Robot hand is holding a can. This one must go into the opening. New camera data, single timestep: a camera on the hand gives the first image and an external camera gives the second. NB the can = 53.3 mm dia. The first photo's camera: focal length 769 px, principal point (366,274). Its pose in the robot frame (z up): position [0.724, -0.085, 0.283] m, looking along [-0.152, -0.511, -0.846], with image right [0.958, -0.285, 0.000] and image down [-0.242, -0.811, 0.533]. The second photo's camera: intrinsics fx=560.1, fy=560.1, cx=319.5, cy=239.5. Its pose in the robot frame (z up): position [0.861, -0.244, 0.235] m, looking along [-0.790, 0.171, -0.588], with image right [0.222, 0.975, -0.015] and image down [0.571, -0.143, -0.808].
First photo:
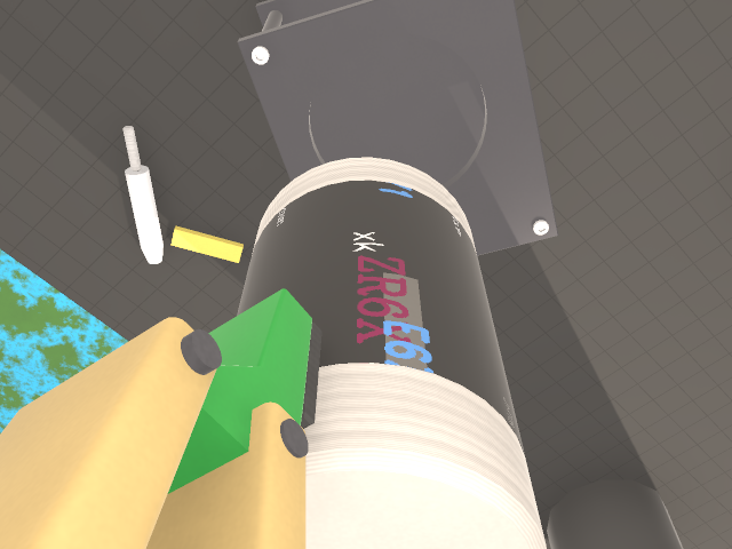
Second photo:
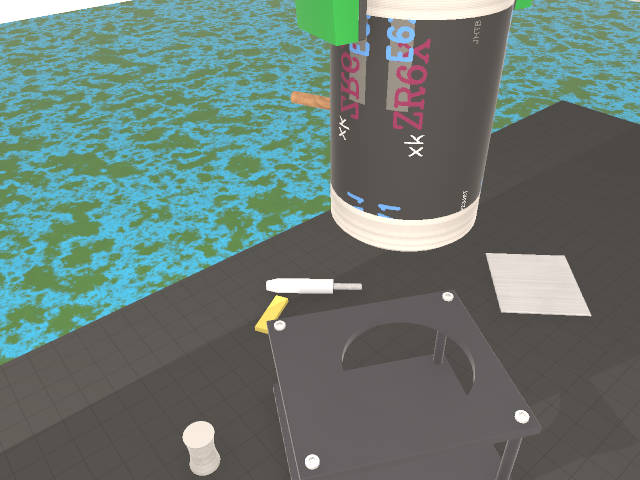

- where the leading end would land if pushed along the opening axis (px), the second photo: (390,343)
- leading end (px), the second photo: (401,211)
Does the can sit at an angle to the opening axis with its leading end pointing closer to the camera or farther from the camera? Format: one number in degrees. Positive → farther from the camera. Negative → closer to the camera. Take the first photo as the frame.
0.0
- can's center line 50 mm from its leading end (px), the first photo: (364,387)
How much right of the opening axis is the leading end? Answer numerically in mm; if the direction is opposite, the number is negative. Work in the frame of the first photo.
-10.8
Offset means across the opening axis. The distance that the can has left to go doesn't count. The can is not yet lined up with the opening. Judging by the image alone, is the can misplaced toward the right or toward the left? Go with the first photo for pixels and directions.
Toward the left
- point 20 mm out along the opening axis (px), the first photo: (400,148)
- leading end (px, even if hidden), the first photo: (364,253)
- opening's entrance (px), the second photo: (407,361)
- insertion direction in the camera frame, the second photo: [0.02, 0.81, 0.59]
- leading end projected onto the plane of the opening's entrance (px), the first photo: (364,143)
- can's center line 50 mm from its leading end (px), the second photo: (413,81)
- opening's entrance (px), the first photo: (397,123)
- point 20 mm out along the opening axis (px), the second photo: (411,328)
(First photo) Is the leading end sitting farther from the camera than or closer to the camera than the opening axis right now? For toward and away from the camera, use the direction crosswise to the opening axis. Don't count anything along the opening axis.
farther
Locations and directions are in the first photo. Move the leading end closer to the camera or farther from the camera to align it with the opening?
closer
